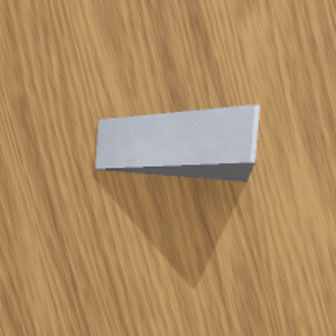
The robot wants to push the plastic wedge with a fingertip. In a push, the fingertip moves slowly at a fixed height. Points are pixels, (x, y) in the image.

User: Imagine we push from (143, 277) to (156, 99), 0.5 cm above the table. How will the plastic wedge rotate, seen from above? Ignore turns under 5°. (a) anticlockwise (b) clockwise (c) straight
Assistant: b
